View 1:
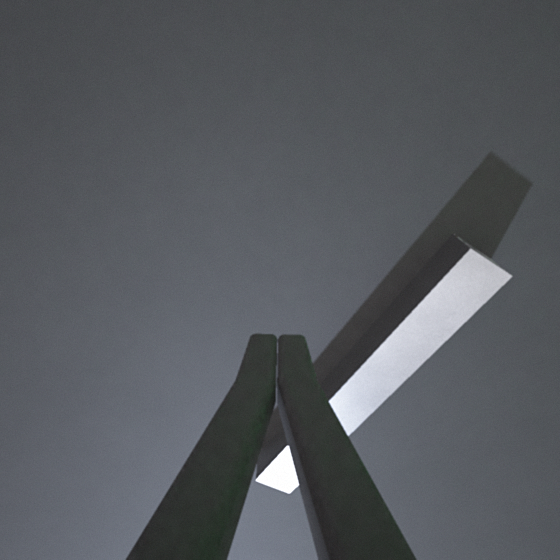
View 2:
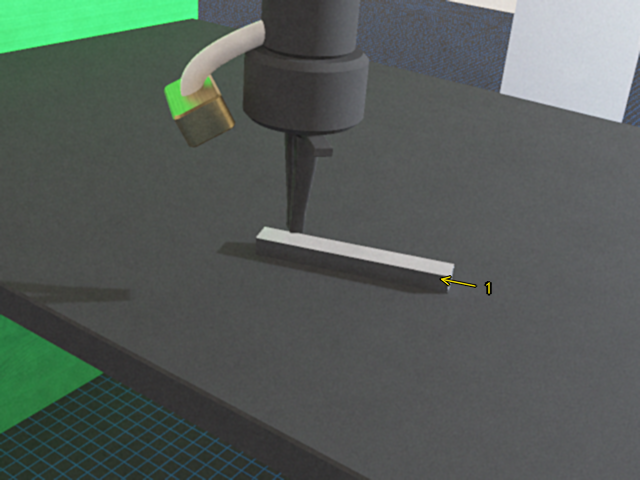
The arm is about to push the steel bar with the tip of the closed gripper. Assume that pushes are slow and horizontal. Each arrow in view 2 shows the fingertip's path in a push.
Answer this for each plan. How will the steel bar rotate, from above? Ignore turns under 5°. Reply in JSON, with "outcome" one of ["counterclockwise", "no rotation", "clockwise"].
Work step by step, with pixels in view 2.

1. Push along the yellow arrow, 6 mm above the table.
Center of mass: (352, 259)
Path: (475, 286) to (441, 279)
The line of the push goes through the center of mass.
That leaves almost no lever to turn it.
Answer: {"outcome": "no rotation"}
